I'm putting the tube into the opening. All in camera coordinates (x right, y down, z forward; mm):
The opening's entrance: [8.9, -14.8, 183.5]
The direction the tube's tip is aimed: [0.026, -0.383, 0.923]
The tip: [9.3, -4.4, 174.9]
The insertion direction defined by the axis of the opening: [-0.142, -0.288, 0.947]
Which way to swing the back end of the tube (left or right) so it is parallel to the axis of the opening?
right
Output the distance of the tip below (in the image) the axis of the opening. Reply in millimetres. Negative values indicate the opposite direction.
7.4
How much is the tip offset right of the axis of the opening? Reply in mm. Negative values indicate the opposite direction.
-1.1
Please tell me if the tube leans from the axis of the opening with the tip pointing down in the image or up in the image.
up
